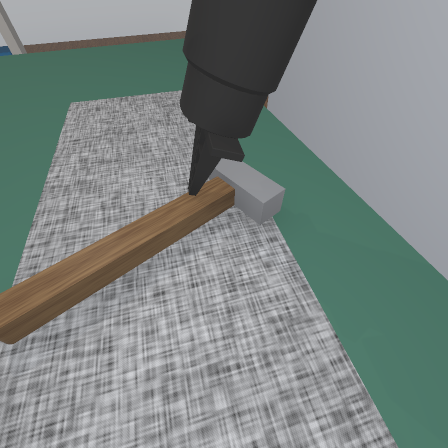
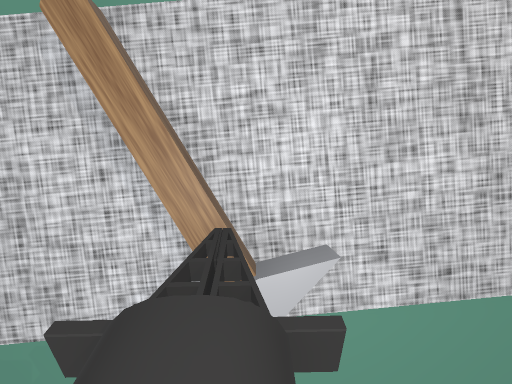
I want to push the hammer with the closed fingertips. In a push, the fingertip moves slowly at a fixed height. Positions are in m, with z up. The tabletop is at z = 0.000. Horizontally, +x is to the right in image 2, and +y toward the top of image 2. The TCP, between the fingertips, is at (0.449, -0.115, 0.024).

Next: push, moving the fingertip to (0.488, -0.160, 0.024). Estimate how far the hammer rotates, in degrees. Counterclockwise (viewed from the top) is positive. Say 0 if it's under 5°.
-25
